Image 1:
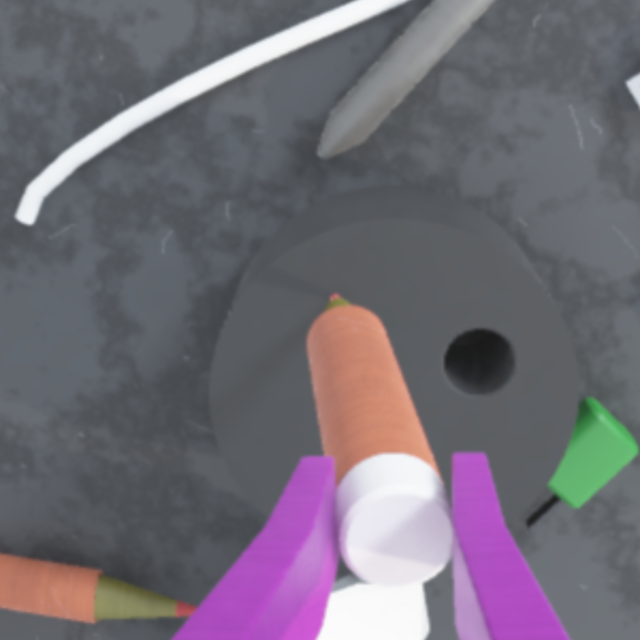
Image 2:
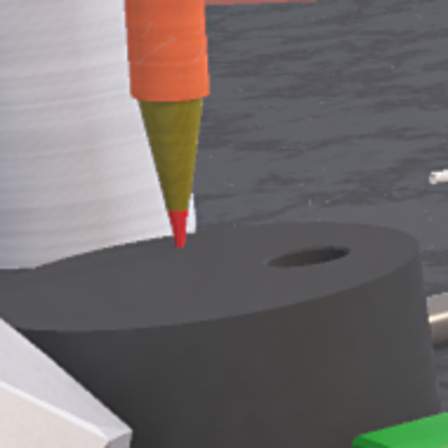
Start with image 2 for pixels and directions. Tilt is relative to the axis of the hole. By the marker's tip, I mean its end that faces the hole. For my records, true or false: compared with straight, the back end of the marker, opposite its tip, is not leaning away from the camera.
True
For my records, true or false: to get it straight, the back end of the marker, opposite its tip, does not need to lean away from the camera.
False
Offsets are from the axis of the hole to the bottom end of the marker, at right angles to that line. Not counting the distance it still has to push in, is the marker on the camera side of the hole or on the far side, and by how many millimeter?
On the far side, 31.2 mm.
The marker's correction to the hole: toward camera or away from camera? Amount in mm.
Toward camera, 31.2 mm.
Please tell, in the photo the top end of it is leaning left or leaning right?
right
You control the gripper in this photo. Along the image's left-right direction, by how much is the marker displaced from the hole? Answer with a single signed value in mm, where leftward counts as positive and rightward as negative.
+28.4 mm
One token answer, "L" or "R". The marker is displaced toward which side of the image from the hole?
L
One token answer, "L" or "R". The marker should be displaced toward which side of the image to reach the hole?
R
